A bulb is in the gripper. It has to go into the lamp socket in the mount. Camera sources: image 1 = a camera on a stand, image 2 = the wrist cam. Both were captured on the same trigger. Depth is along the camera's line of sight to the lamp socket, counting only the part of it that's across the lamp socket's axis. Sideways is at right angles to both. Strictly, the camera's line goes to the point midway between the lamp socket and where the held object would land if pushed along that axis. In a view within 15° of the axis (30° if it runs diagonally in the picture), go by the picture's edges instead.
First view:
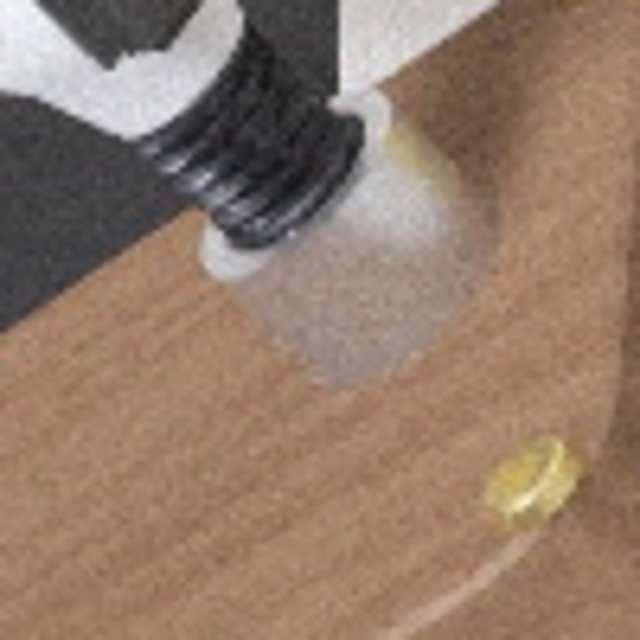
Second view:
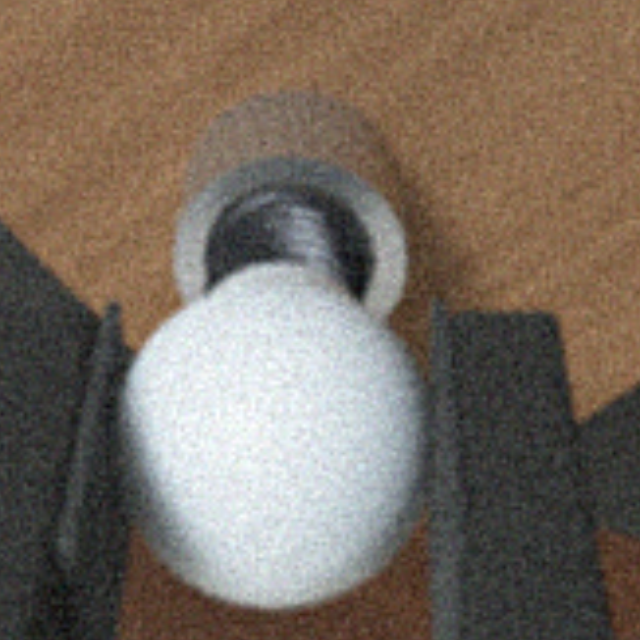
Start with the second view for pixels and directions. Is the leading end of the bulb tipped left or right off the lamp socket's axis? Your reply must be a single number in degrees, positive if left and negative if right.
0.2

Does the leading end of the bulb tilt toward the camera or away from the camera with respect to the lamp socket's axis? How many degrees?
Away, 0.2 deg

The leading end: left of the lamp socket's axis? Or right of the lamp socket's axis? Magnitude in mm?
Left, 0.3 mm
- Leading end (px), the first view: [292, 184]
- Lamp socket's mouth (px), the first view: [295, 182]
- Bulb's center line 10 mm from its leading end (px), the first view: [196, 90]
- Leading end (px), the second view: [286, 258]
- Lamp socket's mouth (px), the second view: [289, 261]
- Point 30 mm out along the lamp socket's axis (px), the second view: [276, 488]
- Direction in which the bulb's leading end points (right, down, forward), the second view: [0.00, -0.48, 0.88]
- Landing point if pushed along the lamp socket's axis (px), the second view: [286, 257]
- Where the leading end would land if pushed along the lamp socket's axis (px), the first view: [294, 186]
